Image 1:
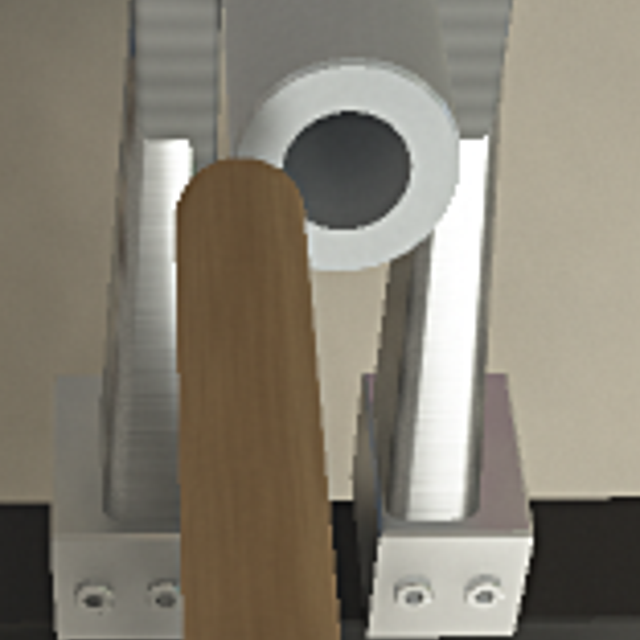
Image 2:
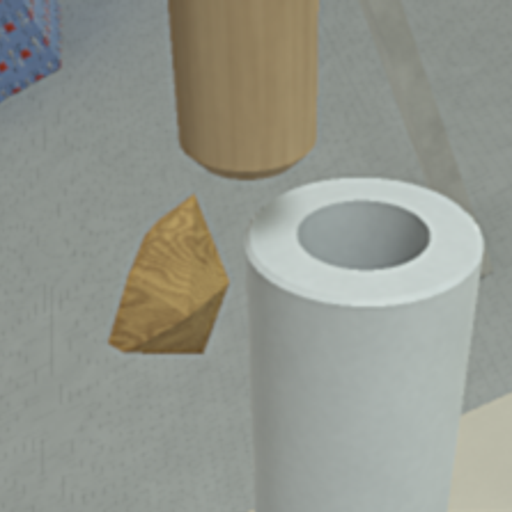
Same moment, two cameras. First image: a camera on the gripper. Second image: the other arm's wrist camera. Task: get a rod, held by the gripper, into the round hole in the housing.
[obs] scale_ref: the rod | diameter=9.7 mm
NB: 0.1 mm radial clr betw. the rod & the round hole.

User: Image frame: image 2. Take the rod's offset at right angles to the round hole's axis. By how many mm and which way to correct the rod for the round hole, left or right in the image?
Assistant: 8.4 mm right
